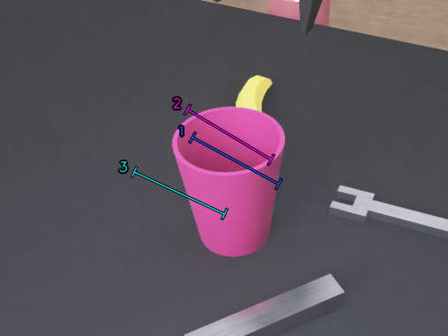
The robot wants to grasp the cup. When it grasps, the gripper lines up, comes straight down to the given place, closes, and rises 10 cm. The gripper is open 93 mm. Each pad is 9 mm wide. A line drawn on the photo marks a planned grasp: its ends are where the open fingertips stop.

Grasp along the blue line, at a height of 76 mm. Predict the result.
It's held firmly, and lifts cleanly.
